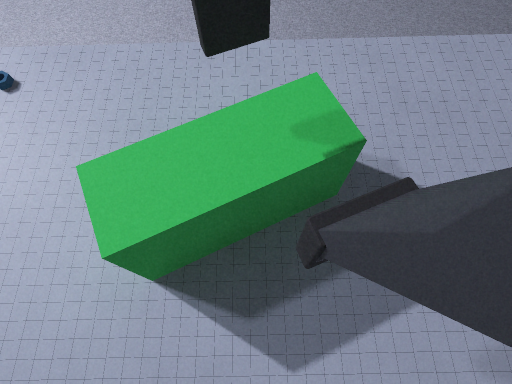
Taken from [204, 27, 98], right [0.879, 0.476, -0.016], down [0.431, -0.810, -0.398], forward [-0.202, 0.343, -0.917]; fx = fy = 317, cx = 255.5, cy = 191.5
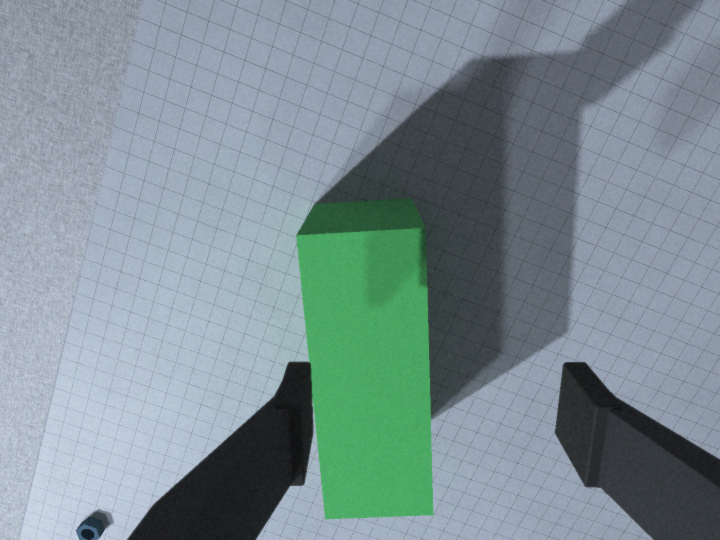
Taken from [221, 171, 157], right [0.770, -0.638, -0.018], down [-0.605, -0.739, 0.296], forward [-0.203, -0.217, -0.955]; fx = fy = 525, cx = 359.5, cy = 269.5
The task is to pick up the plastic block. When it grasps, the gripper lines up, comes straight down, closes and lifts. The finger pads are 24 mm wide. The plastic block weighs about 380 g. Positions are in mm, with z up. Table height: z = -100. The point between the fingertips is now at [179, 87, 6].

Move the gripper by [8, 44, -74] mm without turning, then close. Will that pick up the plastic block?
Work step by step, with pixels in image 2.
Open fingertips: [278, 229] and [460, 228]
Their height above the table: 31 mm
Way in: clear.
The fingers overlap it by 35 mm from their tips.
Width at the pads: 48 mm
Once gripped, the pads press on it head-on.
Weight: about 380 g
Center of mass: [370, 351], 60 mm horizontally from the middle of where it's gripped
The pads can hold that.
Answer: Yes.

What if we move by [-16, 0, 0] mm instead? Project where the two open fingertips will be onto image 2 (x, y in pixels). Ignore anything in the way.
[277, 424] and [517, 425]

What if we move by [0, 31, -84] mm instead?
[287, 256] and [458, 256]

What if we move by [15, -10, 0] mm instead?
[367, 393] and [614, 394]

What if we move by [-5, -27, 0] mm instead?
[354, 461] and [591, 462]
